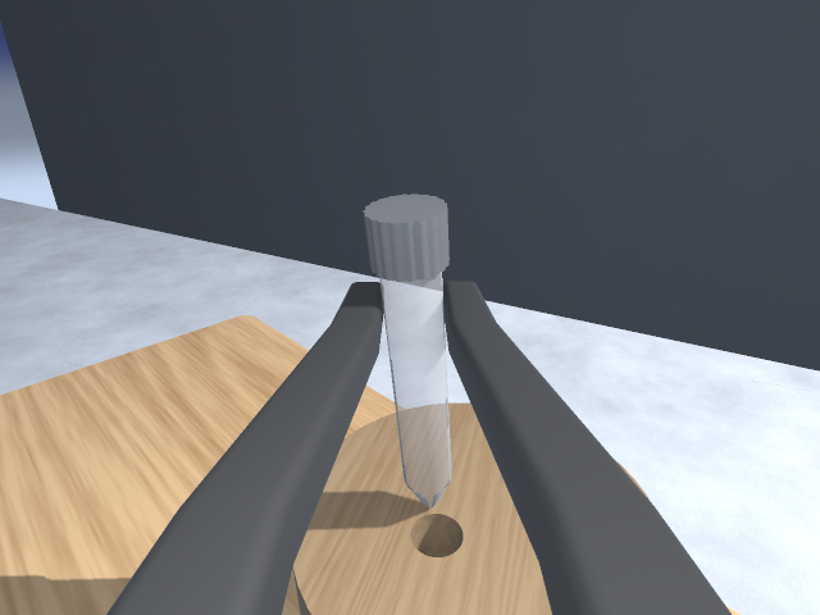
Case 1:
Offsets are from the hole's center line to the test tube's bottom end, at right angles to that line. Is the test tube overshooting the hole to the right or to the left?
left
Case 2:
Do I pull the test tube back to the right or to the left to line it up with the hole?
right
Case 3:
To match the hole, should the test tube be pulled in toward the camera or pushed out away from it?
Pulled in
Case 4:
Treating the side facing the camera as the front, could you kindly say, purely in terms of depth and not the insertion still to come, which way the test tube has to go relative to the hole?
Toward the front
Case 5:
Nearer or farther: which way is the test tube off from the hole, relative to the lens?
Farther
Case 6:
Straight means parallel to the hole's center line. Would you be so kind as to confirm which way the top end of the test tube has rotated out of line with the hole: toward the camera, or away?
Toward
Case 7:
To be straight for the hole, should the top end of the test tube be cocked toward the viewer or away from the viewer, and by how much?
Away from the viewer, 6.6°
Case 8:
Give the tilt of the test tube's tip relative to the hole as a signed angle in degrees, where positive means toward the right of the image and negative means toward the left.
+3.3°
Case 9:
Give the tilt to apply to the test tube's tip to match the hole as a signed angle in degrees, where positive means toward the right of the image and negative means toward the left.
-3.3°
